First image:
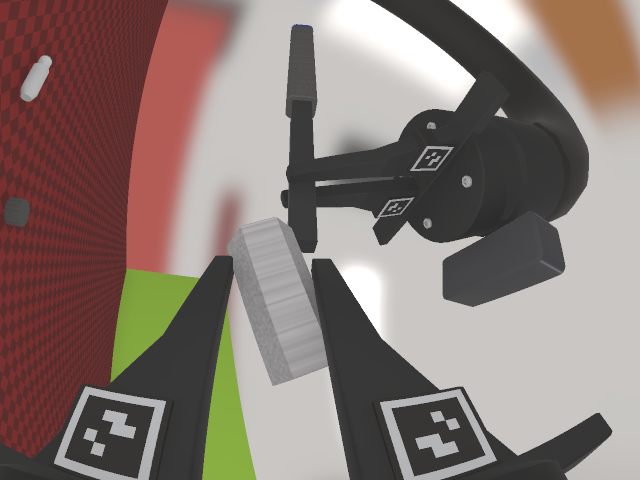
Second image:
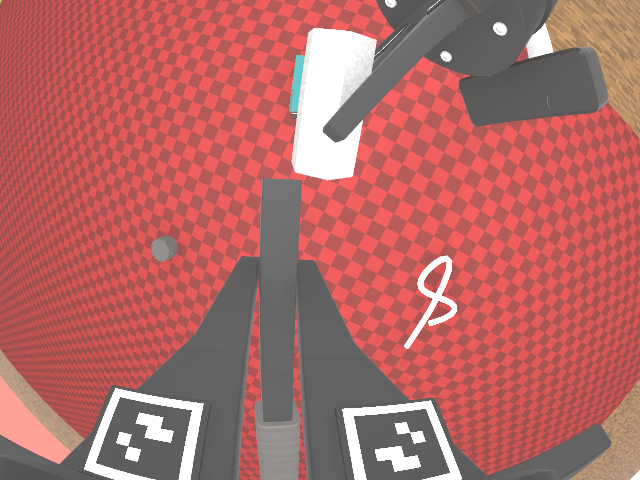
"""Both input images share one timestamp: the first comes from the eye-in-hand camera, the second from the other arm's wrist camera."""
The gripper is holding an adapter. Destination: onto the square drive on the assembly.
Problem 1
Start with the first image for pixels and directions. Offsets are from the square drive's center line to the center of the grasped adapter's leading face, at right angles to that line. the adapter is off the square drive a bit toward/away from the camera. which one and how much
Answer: toward, 13.7 mm

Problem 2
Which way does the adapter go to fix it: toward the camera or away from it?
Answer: Away from the camera, 13.7 mm.

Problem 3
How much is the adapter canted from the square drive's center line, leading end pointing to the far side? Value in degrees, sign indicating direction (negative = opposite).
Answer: 0

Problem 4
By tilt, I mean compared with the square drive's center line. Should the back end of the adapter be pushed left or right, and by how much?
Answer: Left, 20°

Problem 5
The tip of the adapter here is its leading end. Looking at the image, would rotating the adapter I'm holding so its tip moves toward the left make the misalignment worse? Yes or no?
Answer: Yes

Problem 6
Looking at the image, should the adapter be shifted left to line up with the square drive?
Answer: No

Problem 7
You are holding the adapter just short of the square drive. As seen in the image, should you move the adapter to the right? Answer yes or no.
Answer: Yes

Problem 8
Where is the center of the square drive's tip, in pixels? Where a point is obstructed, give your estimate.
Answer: (302, 246)

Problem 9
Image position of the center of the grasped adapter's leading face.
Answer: (259, 236)

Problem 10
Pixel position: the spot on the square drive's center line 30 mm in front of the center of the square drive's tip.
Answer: (304, 335)

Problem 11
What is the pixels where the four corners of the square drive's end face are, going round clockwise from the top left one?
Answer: (288, 239), (318, 240), (314, 253), (287, 252)

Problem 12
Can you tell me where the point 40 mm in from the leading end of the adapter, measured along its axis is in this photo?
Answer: (309, 370)

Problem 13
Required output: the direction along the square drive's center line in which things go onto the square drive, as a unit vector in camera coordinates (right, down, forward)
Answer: [-0.04, -0.89, 0.46]

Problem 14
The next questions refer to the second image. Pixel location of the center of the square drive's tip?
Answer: (281, 179)

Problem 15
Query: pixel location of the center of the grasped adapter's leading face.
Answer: (321, 169)

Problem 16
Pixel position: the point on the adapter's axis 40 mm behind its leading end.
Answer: (341, 38)

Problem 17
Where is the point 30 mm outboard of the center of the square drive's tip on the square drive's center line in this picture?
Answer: (289, 66)

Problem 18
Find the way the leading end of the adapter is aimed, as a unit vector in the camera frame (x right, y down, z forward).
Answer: [-0.14, 0.86, 0.49]

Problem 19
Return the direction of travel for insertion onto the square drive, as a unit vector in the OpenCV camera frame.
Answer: [-0.06, 0.98, 0.19]

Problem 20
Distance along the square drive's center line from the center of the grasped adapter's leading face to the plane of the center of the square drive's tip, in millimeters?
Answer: 3.6 mm

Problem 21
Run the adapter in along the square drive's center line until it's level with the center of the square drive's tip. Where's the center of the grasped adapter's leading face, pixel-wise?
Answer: (320, 181)

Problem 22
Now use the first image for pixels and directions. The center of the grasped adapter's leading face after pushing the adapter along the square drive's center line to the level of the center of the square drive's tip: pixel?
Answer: (259, 225)

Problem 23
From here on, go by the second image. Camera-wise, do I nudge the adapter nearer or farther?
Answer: nearer

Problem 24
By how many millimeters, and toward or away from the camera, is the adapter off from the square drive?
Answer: 15.8 mm away from the camera.
